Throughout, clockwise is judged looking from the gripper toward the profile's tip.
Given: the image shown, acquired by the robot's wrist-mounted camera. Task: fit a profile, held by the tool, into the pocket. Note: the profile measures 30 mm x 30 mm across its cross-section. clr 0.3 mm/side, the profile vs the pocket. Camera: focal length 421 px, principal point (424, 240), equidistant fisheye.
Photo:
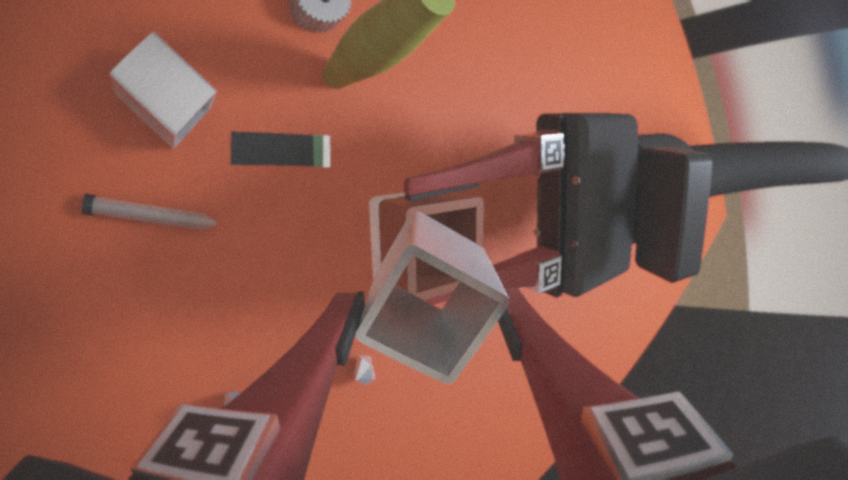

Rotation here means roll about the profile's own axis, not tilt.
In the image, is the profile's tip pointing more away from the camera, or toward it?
away
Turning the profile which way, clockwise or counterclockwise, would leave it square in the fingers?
counterclockwise
